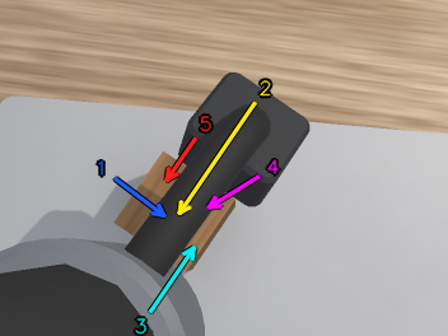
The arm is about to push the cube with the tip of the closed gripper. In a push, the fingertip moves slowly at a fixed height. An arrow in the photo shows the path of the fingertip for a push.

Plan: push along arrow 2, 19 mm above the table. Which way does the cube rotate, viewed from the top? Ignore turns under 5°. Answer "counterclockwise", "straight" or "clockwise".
straight
